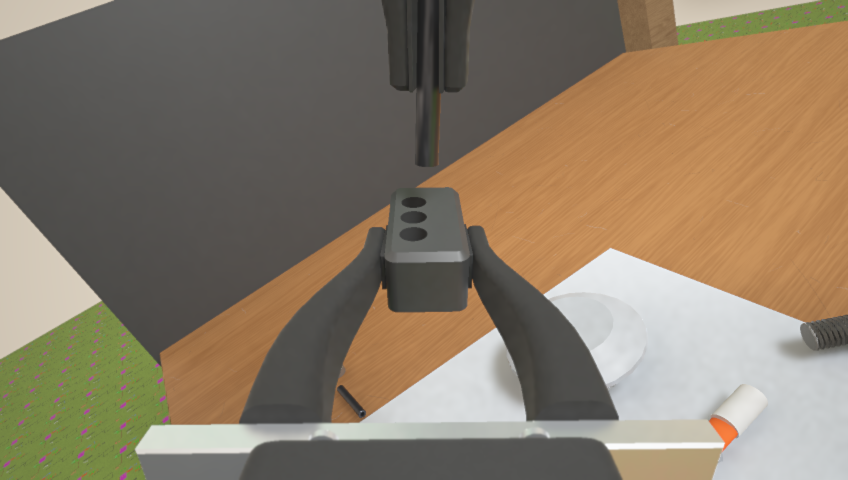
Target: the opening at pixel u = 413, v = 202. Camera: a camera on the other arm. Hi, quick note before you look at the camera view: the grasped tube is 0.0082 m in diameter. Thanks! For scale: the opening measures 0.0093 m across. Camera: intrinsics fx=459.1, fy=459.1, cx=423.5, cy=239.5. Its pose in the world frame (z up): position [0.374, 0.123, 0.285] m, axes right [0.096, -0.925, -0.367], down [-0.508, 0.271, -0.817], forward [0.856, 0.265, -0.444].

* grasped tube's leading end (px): (426, 164)
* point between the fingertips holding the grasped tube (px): (429, 88)
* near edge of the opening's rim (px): (413, 208)
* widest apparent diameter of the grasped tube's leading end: 23 px
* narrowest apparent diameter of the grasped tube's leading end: 6 px
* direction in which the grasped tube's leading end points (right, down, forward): [-0.02, 0.91, 0.41]
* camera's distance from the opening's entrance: 17.1 cm
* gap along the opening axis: 15.5 mm
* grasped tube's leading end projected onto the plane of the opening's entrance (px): (427, 203)
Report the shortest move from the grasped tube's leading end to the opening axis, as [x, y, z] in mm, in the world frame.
[0.7, 4.7, 1.8]
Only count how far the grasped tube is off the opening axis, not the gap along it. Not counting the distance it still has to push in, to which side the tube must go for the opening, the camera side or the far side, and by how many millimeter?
To the far side, 1.3 mm.
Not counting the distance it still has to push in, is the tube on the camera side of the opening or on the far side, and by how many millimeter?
On the camera side, 1.3 mm.
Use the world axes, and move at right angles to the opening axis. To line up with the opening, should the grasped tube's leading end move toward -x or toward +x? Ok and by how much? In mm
+x, 0.7 mm
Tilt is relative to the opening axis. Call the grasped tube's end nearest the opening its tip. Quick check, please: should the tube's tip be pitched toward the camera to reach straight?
No
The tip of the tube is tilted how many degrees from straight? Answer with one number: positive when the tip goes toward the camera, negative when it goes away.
+7°
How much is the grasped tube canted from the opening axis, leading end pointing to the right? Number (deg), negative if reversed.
-2
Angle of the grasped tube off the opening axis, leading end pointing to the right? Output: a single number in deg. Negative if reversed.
-2
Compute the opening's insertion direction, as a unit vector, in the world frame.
[0.00, 0.36, -0.93]
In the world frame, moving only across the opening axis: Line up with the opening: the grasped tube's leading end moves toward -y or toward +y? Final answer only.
+y
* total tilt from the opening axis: 7°
